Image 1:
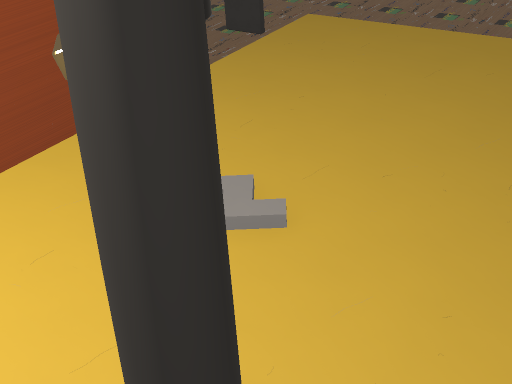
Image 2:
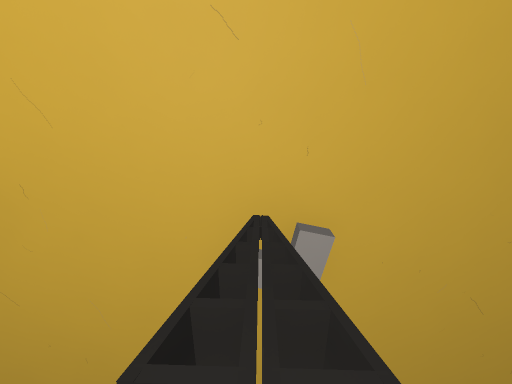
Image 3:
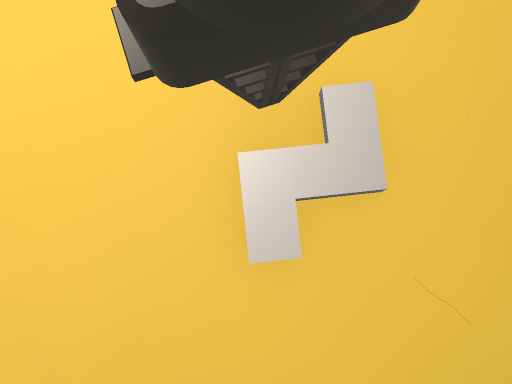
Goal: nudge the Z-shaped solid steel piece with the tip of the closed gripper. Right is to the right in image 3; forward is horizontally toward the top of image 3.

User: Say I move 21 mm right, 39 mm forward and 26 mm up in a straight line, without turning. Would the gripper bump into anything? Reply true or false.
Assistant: false
